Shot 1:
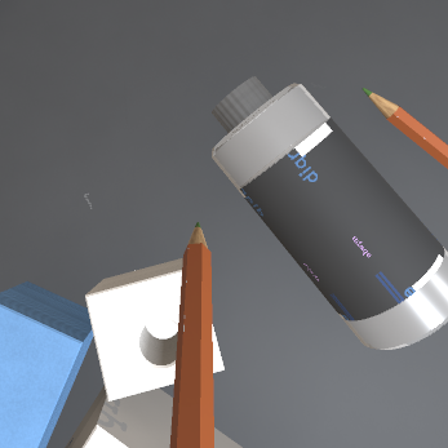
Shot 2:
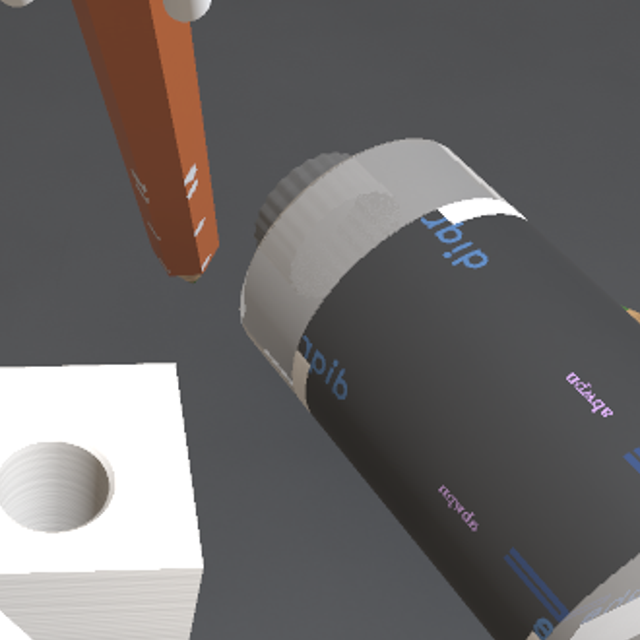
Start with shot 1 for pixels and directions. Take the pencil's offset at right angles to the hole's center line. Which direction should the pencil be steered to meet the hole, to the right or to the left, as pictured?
It should be steered to the left.
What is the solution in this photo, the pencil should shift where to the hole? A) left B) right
A
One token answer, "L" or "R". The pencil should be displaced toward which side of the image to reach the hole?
L
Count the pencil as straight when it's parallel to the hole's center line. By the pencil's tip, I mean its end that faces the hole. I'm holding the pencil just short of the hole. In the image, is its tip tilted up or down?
Up
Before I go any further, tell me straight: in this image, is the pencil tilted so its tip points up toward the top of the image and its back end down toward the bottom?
Yes
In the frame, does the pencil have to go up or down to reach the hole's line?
It has to go down in the frame.
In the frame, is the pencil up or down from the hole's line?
It's up from the line in the frame.
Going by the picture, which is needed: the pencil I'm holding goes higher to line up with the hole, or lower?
lower
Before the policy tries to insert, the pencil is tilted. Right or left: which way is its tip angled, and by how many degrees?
Right, 4.0 degrees
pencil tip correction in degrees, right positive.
-4.0
